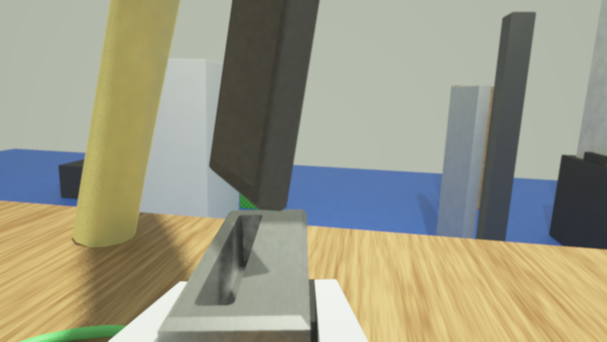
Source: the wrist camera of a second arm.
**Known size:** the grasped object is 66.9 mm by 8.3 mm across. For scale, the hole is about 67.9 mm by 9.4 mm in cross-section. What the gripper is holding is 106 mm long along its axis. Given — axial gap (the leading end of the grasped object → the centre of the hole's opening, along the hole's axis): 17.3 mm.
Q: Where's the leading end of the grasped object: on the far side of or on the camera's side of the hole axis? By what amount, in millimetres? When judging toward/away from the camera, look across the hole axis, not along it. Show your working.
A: Tip at (238, 186), hole at (237, 248)
Gap along the axis ≈ 17.3 mm
Pushed straight in, it lands at (241, 236)
Its miss has a component of 10.8 px away from the camera
Scale that way ≈ 1.13 px/mm
Offset = 10.8 / 1.13 = 9.6 mm
Final answer: Far side, 9.6 mm
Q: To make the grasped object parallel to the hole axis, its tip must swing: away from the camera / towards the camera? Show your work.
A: If it were straight, the grasped object would be seen about 77° from end-on
It's seen about 81° from end-on
Its tail end leans 81 - 77 = 4° away from the camera, so its tip points towards the camera
Final answer: Away
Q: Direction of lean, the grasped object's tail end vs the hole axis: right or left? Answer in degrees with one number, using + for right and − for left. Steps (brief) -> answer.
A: Tip at (238, 186)
50 mm back along its center line: (261, 30)
If it were straight, that would be at (230, 25)
The difference has a component of 31.8 px right
At about 3.26 px/mm, that's 31.8 / 3.26 = 9.8 mm
Its tail end leans asin(9.8 / 50) = 11° that way, so its tip points left
Final answer: 11
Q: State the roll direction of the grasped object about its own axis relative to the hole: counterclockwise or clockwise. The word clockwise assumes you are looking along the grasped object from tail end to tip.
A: Counterclockwise
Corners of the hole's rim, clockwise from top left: (239, 215), (262, 214), (233, 305), (192, 306)
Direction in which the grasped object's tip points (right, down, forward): [-0.16, 0.98, 0.10]
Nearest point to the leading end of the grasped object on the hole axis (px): (234, 193)
